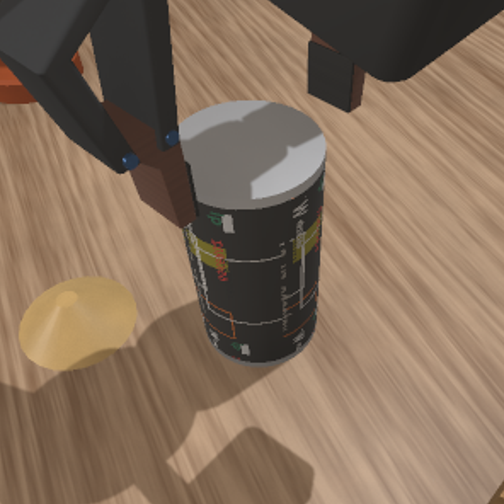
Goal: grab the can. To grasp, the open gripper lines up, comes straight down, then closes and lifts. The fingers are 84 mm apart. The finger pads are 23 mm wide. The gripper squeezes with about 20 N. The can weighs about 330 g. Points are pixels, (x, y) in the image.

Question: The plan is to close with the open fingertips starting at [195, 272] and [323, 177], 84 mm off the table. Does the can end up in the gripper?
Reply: Yes
